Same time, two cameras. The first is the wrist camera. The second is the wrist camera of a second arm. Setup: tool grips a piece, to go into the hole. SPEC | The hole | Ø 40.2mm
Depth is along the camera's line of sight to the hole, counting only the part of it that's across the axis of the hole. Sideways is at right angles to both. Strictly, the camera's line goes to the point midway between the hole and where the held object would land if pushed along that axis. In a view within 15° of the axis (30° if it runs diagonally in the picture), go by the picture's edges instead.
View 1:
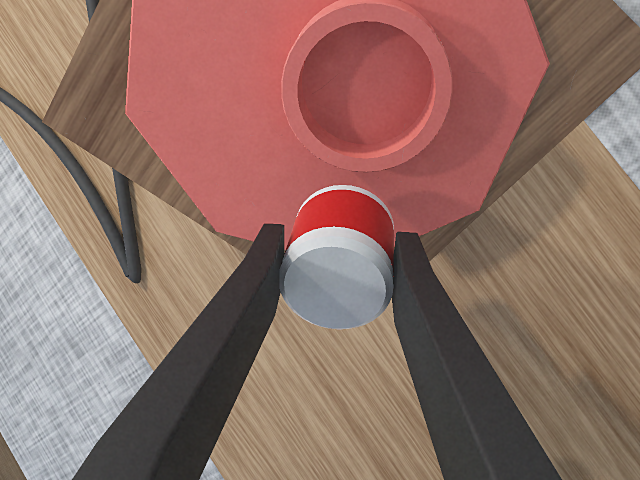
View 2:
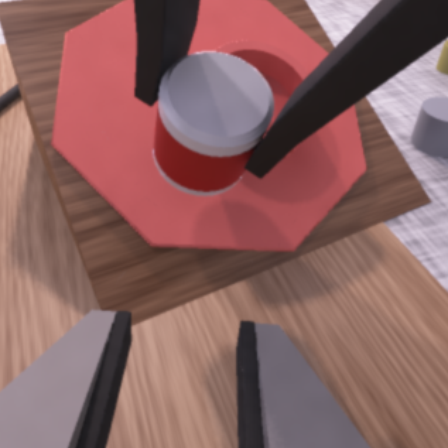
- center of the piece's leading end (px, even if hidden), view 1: (344, 226)
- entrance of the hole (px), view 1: (365, 94)
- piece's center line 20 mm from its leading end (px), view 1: (339, 260)
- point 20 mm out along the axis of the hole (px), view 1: (364, 116)
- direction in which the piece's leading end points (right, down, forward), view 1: [0.12, -0.53, 0.84]
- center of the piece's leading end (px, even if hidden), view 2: (199, 155)
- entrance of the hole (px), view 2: (260, 89)
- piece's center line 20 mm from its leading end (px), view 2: (210, 122)
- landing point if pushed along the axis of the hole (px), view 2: (197, 161)
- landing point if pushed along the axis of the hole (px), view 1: (345, 219)
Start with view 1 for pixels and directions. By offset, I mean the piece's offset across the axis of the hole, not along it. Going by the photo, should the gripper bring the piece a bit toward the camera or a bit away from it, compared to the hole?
A bit toward the camera, 42.4 mm.
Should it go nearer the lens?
Yes
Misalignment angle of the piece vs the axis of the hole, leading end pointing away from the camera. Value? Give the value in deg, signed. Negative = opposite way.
-0.6
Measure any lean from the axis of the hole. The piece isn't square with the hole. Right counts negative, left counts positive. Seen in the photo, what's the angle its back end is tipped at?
2.3°
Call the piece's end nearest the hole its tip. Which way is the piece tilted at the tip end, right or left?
Right
